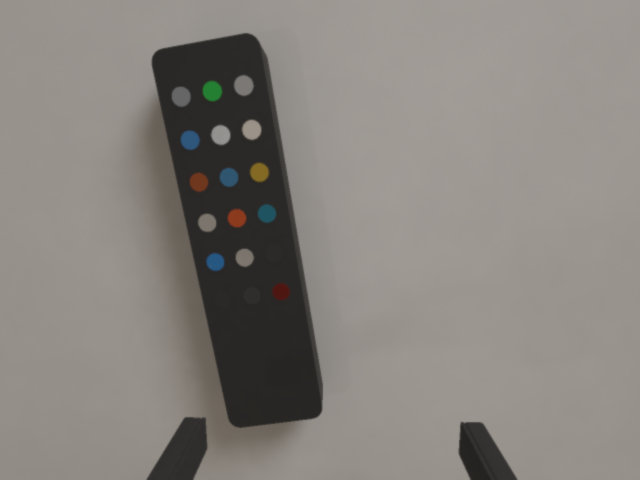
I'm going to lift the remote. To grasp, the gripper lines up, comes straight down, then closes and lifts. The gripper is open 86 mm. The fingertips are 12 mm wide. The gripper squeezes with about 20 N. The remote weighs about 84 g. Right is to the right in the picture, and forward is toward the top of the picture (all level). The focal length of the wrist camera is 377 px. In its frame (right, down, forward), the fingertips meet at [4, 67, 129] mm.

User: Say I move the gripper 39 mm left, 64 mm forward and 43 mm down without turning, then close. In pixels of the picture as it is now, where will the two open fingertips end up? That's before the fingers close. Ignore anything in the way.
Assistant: [142, 230] and [341, 231]

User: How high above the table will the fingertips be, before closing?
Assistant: 4 mm

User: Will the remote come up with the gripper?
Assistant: Yes
